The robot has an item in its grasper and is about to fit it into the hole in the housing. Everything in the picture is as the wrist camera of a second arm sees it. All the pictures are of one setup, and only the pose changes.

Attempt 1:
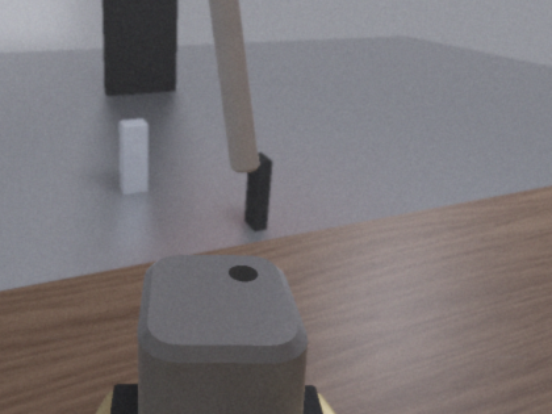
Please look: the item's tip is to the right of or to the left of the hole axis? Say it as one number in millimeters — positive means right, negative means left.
-0.3
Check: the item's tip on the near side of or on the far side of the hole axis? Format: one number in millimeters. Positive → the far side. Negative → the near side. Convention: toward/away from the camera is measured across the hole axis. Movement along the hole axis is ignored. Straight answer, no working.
-1.8
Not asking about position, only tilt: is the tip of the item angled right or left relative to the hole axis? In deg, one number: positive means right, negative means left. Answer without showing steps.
9

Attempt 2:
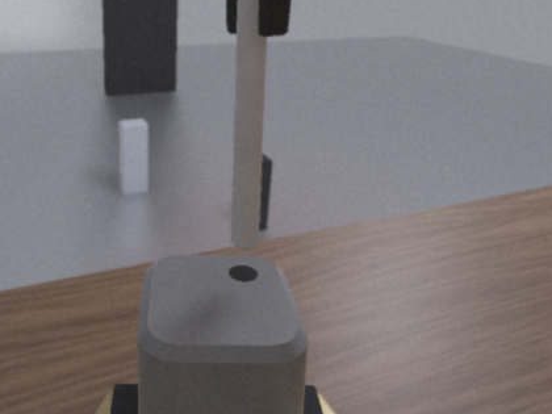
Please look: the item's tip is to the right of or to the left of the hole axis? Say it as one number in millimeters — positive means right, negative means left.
0.0
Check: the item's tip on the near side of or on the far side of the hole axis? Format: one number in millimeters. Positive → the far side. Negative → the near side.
0.0
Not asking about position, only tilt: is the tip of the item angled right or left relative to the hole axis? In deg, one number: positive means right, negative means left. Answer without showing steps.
0

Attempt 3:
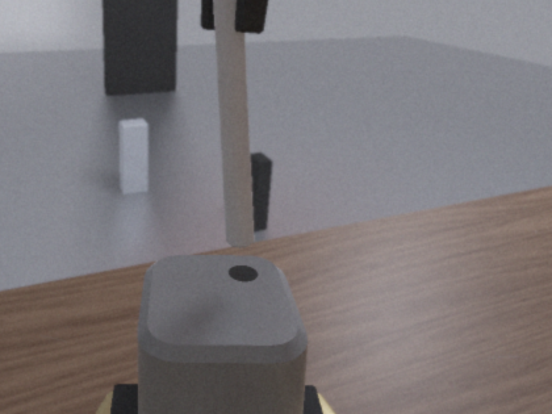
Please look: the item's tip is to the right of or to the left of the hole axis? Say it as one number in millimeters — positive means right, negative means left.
-0.8
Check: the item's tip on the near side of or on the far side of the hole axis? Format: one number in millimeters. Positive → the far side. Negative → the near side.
-1.1
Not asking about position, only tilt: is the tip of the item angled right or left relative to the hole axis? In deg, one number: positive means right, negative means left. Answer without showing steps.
5

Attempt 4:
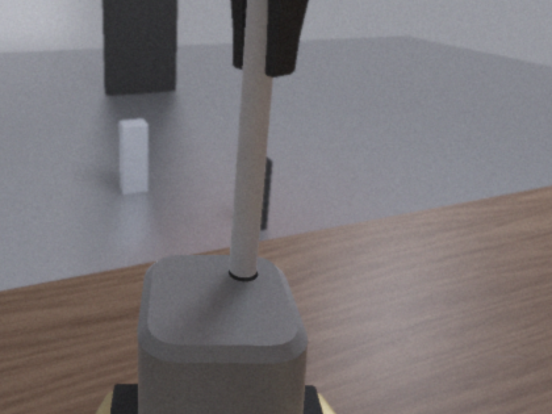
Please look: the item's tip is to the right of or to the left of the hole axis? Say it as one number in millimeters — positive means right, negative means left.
-0.2
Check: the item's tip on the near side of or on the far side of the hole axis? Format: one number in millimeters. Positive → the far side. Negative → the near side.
0.0
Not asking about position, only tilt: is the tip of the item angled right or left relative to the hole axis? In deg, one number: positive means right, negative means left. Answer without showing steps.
-2

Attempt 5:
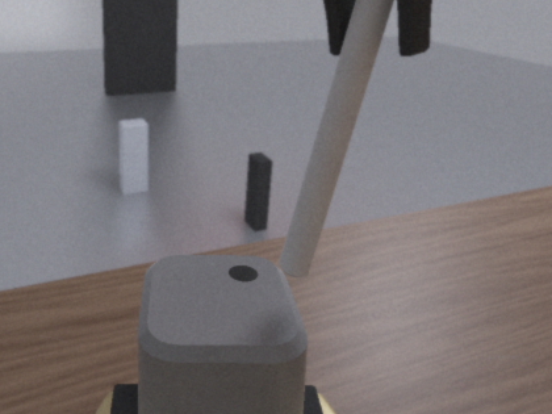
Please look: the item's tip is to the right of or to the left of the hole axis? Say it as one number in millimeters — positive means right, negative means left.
9.6
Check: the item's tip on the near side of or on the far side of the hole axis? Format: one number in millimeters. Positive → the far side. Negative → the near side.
-5.8
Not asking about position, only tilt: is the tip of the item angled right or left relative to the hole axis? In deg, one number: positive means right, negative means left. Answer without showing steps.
-12

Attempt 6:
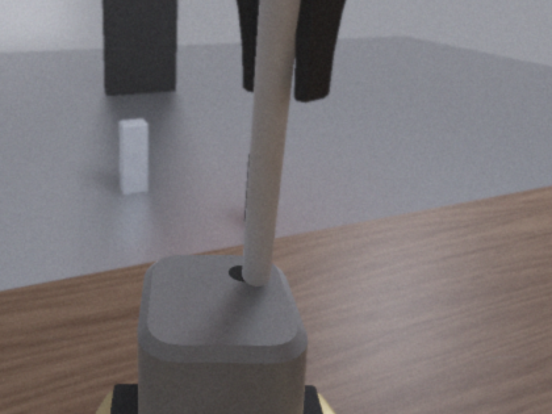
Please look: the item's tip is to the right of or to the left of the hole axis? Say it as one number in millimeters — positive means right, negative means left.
2.6
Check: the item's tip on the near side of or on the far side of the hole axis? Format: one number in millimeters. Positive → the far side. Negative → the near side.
-2.2
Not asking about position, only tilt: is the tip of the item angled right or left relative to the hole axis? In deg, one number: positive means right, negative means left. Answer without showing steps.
-1

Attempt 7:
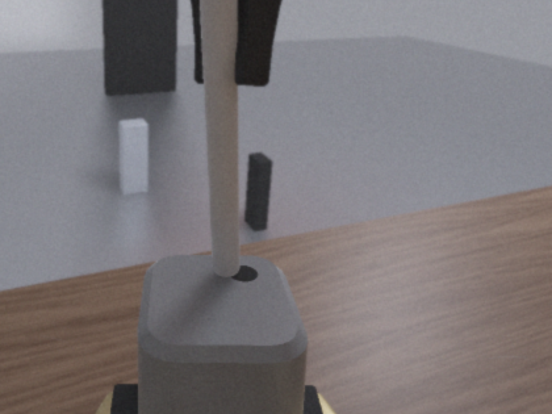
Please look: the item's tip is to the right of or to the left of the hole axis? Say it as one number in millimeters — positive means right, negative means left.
-3.5
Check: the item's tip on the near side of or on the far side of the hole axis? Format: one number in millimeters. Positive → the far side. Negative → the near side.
0.0
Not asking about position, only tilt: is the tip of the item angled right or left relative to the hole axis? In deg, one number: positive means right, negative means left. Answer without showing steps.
2

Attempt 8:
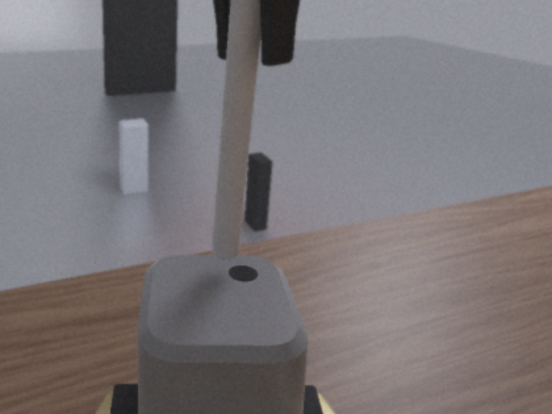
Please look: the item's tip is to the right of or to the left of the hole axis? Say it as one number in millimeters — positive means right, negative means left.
-4.0
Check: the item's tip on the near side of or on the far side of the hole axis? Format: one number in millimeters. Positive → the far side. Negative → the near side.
2.1
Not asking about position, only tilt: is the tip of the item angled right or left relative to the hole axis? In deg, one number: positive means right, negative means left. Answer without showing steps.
-3
